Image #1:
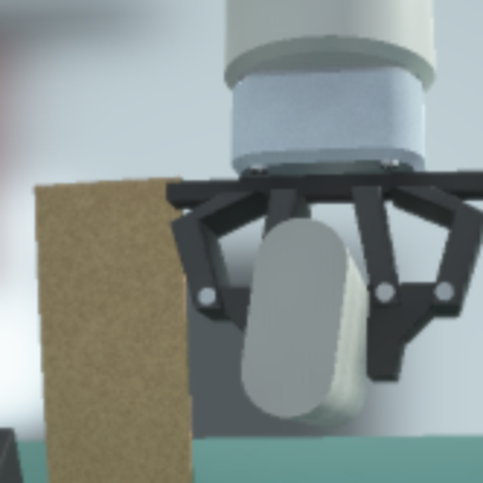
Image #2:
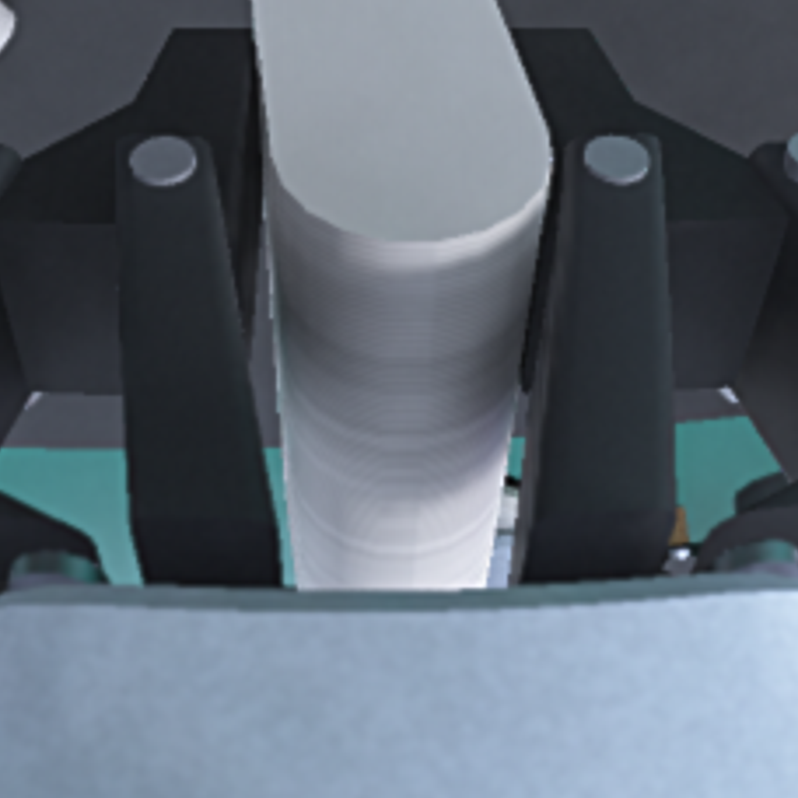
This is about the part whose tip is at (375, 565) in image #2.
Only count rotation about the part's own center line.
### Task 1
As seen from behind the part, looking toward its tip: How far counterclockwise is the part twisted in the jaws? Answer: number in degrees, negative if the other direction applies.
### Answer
7
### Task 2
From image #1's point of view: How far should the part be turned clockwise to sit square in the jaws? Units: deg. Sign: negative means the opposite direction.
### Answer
-7
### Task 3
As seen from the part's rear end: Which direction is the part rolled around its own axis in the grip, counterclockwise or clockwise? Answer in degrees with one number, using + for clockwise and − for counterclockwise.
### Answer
-7
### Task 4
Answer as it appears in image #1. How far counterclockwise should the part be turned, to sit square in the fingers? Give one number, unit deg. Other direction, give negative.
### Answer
7
